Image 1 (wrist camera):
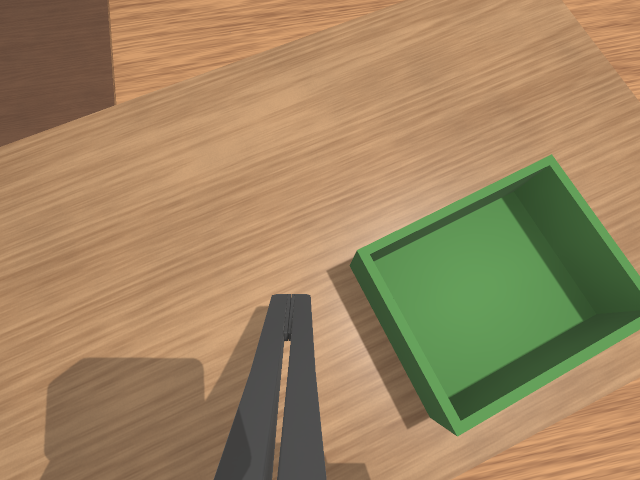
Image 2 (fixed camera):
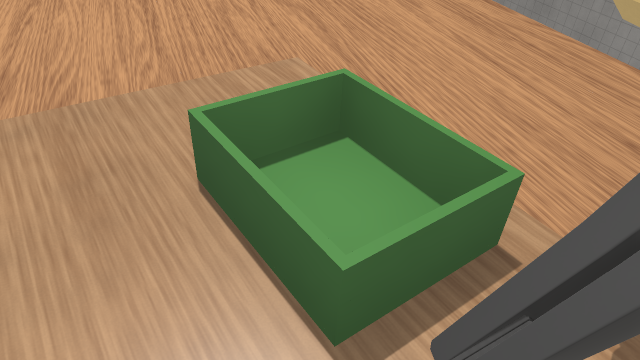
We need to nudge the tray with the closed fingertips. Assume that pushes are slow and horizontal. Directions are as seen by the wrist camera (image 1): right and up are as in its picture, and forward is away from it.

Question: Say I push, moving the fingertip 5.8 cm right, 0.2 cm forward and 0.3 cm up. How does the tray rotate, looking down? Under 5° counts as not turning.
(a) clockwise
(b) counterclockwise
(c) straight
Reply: c

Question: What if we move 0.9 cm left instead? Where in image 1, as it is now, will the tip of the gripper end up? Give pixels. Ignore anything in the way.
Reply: [269, 296]

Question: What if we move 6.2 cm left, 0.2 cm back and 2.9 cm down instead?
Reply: [143, 367]

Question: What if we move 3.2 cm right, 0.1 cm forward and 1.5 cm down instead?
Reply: [365, 332]

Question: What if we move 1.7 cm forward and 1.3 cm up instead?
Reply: [295, 264]

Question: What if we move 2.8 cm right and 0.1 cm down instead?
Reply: [357, 301]
